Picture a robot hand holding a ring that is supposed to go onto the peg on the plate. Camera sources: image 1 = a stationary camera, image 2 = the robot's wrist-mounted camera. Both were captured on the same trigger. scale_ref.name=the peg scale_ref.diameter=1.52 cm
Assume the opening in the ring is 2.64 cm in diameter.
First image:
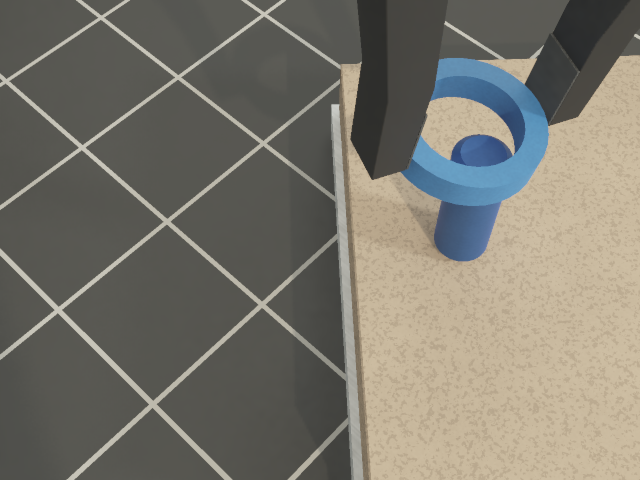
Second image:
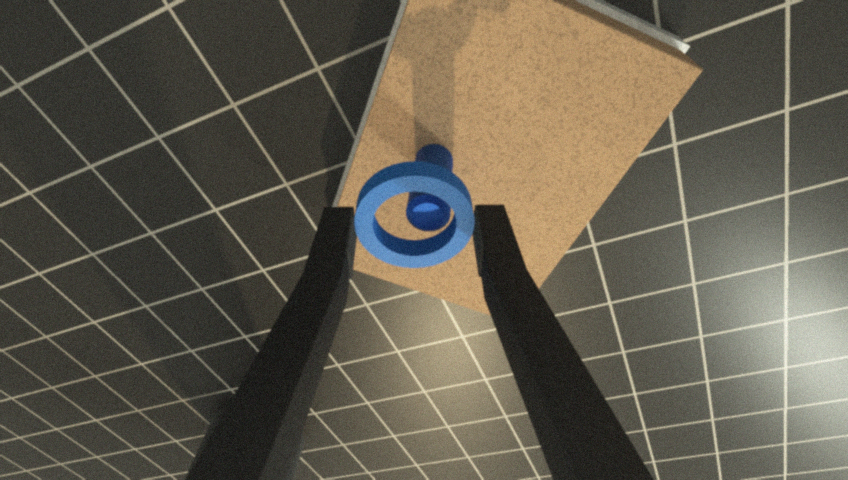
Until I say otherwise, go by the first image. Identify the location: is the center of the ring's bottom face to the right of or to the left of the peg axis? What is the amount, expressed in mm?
Left, 6.0 mm
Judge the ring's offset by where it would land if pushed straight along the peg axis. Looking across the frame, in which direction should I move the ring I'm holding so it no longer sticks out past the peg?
To the right.
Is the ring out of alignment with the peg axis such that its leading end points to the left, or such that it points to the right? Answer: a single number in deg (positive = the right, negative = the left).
-7
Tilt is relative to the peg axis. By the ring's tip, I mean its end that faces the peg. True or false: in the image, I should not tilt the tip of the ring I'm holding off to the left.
True
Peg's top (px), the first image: [483, 153]
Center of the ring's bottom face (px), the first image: [461, 140]
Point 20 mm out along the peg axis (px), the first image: [498, 99]
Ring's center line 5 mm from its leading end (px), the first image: [466, 127]
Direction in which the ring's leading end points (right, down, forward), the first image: [-0.12, 0.49, 0.86]
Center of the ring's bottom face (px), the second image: [414, 209]
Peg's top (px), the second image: [427, 217]
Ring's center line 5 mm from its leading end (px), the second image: [414, 219]
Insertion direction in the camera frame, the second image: [0.07, -0.60, 0.80]
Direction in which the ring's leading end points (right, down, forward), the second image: [-0.03, -0.66, 0.75]
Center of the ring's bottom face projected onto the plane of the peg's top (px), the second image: [415, 205]
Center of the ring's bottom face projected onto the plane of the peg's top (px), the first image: [459, 146]
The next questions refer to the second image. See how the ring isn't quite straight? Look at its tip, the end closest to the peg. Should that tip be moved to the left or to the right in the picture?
Right
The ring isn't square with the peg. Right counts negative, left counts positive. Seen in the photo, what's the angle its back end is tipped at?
-6°
